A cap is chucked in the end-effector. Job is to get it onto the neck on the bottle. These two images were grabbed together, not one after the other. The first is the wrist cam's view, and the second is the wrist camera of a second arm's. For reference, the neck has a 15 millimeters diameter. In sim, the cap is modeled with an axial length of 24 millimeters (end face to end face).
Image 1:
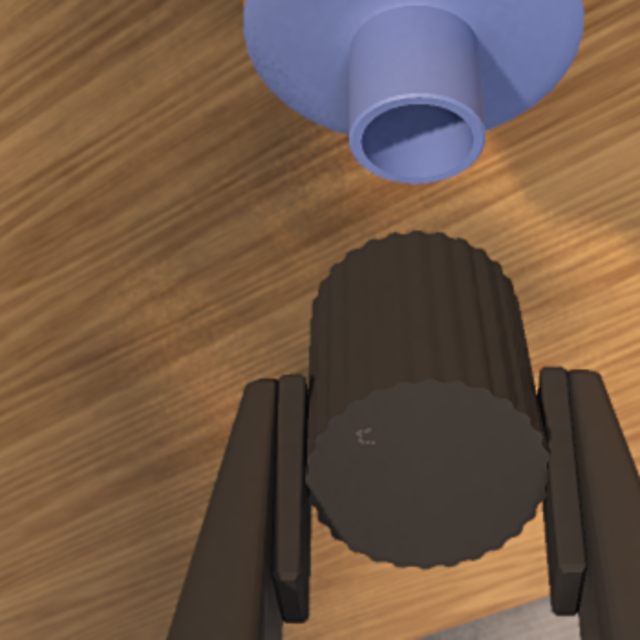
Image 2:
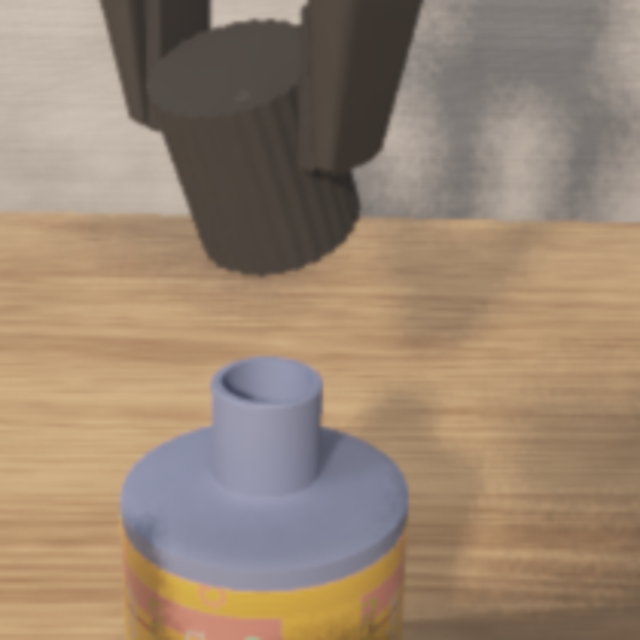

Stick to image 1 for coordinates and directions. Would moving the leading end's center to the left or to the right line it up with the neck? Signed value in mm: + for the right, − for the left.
1
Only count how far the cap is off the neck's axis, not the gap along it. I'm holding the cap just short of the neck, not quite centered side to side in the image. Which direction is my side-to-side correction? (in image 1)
Rightward.
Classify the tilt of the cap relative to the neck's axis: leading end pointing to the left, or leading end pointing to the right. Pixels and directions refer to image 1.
Left
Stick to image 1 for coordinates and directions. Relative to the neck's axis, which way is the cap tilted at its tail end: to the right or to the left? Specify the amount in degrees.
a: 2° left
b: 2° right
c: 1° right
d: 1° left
b
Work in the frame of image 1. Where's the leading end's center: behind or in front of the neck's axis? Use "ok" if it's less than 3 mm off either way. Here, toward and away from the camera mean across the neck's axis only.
ok
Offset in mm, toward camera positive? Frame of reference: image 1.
-2 mm
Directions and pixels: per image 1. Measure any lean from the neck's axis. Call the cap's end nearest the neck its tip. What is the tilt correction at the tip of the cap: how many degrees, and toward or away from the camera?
22° toward the camera
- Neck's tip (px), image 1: (417, 141)
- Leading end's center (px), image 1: (415, 320)
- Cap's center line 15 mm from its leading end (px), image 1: (422, 413)
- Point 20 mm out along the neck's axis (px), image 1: (422, 292)
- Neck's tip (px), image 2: (267, 380)
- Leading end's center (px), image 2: (281, 222)
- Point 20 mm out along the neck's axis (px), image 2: (268, 241)
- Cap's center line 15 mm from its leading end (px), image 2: (251, 127)
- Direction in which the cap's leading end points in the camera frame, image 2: [0.19, 0.75, 0.63]
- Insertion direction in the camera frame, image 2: [-0.04, 0.92, 0.39]
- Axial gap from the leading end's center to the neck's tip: 22 mm
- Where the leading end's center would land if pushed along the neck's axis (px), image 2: (279, 377)
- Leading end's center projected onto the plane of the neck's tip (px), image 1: (410, 151)
